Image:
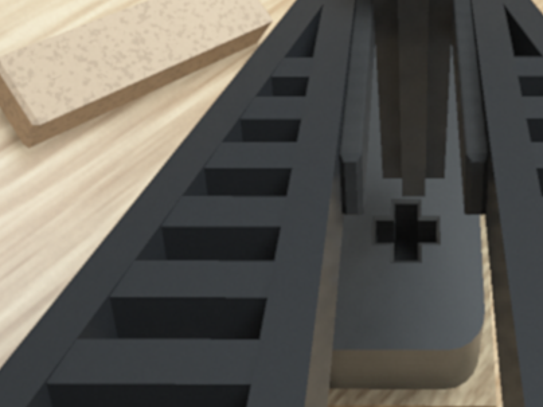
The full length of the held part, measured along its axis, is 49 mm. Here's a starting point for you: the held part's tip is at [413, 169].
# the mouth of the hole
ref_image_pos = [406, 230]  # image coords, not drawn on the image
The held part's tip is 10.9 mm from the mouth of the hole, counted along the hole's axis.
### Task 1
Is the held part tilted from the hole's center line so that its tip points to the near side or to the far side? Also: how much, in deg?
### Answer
0 degrees

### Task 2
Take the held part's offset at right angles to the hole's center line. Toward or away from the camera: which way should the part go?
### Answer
Toward the camera

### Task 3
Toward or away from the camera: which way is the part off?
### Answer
Away from the camera

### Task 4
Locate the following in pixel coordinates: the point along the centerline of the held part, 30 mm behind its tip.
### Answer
[413, 45]

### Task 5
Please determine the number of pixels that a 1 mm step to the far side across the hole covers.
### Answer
6.3

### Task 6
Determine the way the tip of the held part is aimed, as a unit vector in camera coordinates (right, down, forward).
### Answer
[0.02, 0.65, 0.76]

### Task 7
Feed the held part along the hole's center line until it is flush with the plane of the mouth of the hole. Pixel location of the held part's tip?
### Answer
[413, 204]
